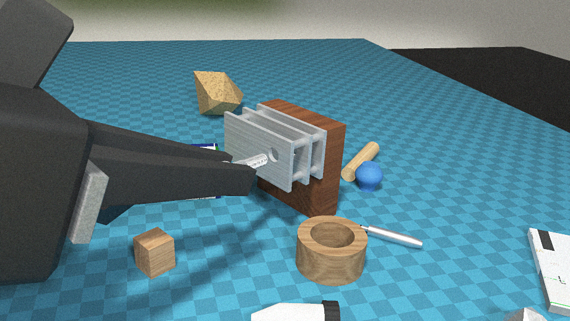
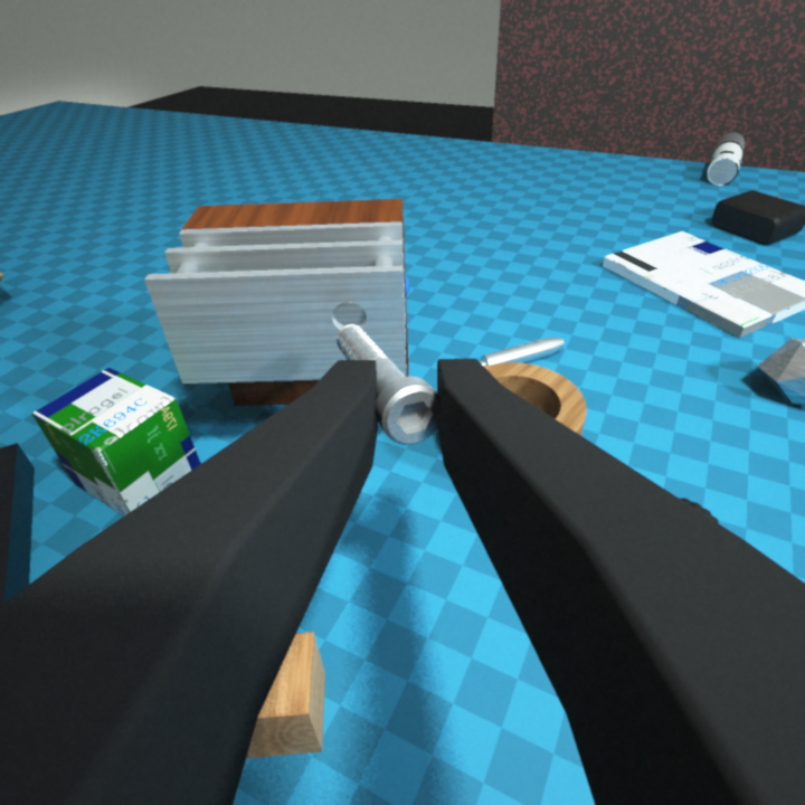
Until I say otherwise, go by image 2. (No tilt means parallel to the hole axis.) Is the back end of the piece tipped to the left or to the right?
right
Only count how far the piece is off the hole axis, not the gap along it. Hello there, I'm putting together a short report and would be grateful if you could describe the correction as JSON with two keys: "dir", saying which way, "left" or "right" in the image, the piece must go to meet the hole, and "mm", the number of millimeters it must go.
{"dir": "left", "mm": 1.1}
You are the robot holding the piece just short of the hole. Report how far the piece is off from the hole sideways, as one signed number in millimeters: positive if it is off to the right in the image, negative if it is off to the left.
+1.1 mm
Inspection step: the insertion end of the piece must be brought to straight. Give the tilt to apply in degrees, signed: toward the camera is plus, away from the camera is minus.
17°
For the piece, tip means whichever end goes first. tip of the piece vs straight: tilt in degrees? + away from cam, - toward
+17°
